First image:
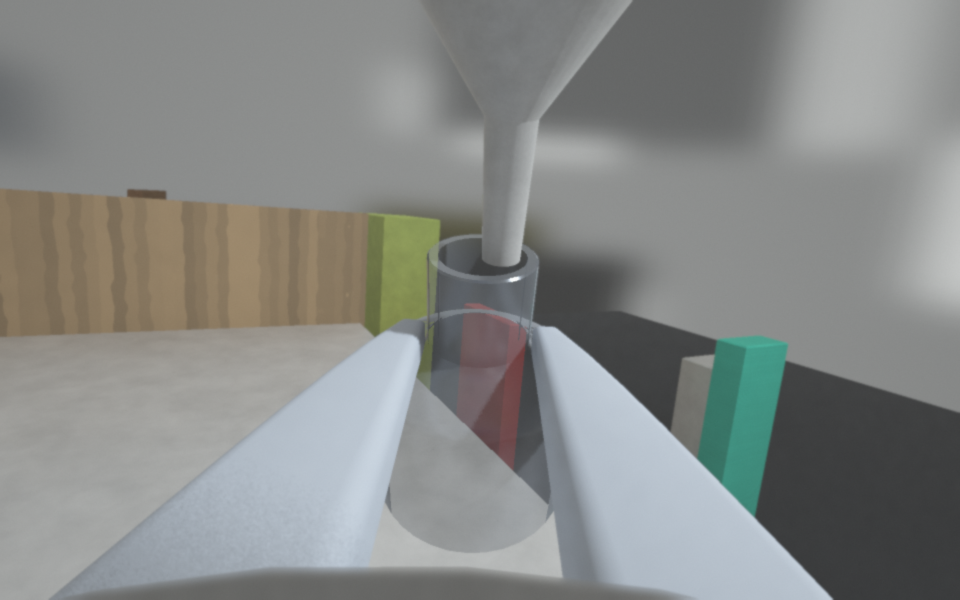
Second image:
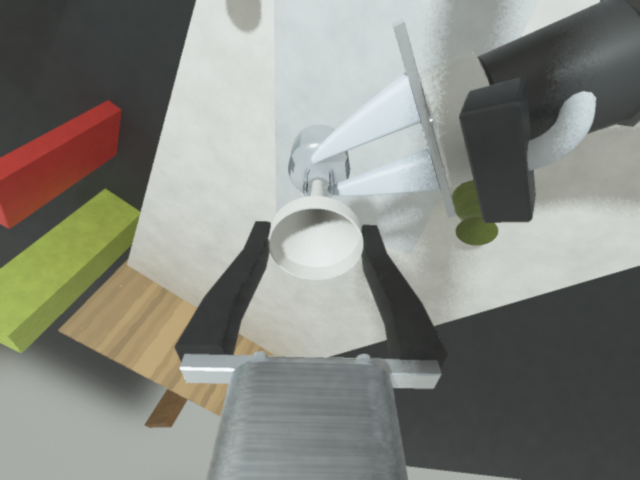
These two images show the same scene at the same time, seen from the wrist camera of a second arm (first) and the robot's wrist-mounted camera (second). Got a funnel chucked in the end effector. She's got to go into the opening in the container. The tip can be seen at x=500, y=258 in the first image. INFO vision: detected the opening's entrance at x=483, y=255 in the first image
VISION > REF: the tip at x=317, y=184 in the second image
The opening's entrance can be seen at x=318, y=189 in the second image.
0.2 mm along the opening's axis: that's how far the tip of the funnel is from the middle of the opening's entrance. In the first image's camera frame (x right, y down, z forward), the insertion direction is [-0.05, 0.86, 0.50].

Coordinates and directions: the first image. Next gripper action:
Shift the funnel 3.6 mm to the left. Then push it straight in.
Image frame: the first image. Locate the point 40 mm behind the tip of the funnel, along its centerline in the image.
x=518, y=26
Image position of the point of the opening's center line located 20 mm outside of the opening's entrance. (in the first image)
x=488, y=154
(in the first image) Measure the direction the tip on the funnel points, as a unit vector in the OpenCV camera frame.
[-0.05, 0.86, 0.50]
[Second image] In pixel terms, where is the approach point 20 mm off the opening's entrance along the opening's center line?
x=318, y=204
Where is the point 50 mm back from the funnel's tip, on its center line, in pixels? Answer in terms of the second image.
x=316, y=228
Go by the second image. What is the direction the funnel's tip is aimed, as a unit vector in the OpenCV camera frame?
[0.01, -0.63, 0.78]
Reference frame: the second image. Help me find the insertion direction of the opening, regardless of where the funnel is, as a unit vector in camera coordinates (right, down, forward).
[0.01, -0.63, 0.78]
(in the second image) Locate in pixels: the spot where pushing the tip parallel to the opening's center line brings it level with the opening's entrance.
x=317, y=184
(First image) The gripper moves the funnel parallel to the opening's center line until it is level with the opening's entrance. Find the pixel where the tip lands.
x=500, y=258
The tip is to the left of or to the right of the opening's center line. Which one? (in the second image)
left
